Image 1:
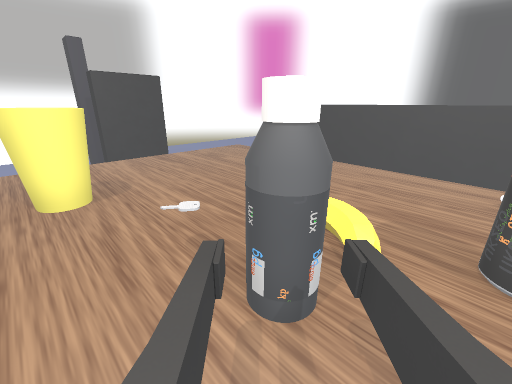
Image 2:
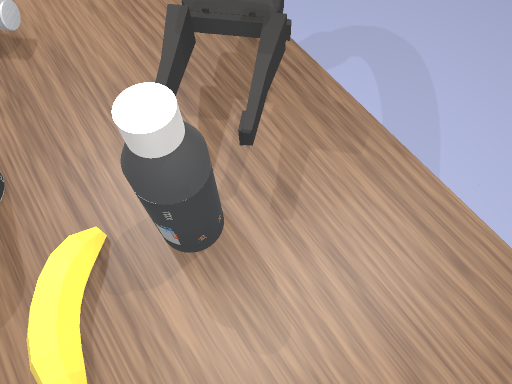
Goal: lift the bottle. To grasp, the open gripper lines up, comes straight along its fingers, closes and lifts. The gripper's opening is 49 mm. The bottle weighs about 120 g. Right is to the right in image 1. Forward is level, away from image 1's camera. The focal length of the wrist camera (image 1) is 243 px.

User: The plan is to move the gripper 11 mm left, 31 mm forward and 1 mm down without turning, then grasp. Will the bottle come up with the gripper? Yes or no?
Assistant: No

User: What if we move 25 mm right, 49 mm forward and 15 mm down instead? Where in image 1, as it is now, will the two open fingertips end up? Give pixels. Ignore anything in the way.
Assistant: (275, 230) and (352, 229)

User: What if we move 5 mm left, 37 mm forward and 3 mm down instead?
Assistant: (224, 221) and (311, 220)

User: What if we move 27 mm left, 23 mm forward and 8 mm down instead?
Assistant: (178, 243) and (274, 243)

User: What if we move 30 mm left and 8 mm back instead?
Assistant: (142, 267) and (270, 267)

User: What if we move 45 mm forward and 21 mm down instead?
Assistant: (235, 240) and (313, 240)

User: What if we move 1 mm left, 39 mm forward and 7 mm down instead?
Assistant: (232, 225) and (317, 225)

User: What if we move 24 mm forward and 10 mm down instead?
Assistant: (231, 245) and (324, 244)
